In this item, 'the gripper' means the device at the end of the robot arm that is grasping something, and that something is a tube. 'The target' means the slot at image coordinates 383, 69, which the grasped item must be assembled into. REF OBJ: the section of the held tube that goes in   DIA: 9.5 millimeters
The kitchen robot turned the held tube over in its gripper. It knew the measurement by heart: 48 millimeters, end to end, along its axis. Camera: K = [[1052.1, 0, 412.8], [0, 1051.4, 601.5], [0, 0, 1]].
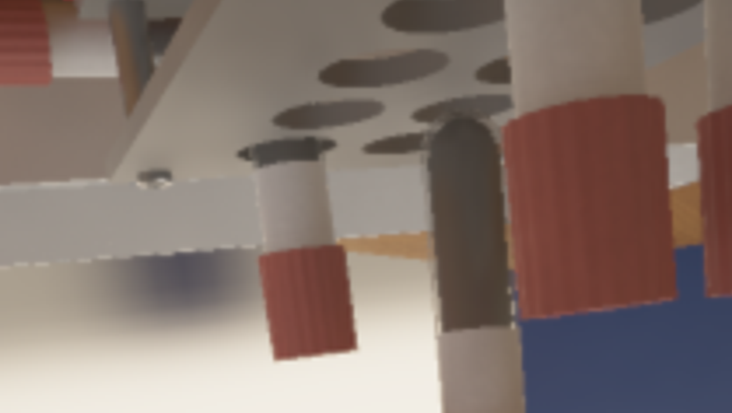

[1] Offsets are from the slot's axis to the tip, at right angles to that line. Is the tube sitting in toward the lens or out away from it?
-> out

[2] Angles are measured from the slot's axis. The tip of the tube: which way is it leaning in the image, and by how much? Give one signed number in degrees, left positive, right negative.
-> -2°

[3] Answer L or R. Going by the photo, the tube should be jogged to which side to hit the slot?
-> L

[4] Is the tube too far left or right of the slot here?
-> right

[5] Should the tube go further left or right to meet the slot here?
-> left
